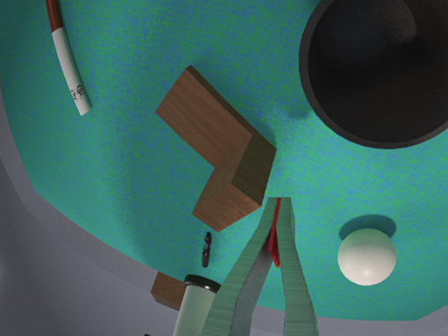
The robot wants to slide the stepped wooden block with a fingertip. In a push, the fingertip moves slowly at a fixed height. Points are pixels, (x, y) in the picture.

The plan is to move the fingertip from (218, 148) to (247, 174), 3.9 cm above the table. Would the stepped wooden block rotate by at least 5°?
Yes
